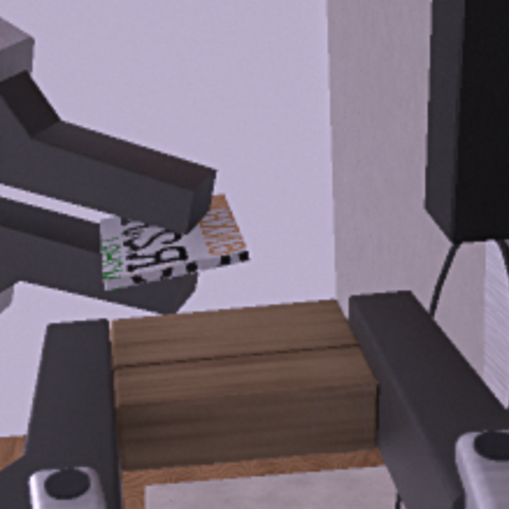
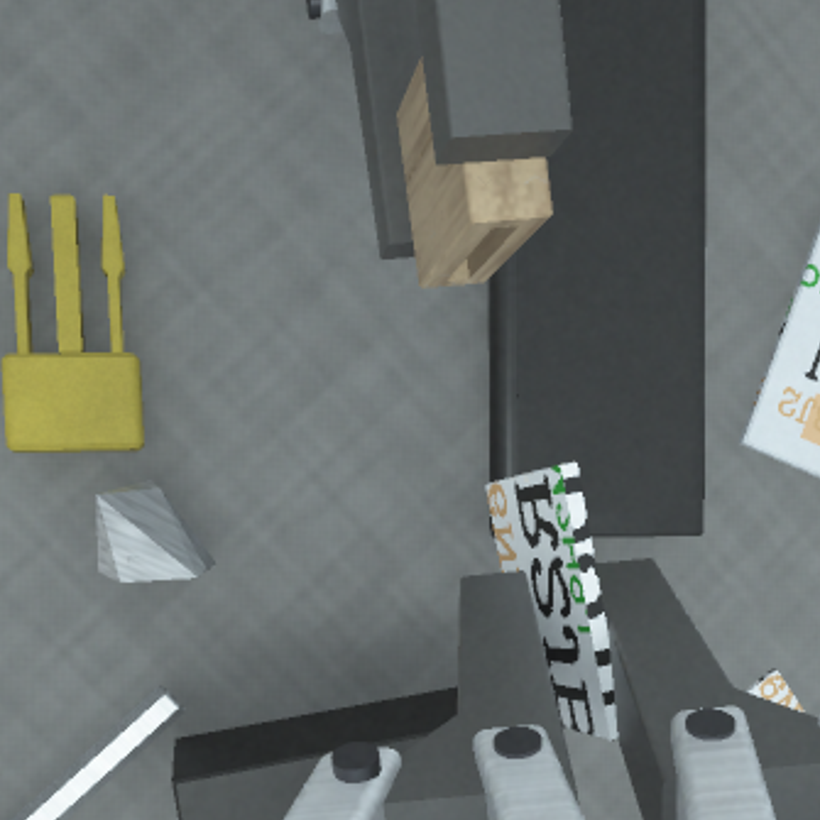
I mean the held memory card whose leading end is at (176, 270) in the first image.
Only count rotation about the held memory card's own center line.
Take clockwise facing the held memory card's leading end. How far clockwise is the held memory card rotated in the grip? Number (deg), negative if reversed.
-19
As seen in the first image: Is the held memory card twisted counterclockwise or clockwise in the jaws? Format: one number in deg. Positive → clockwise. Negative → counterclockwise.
-19
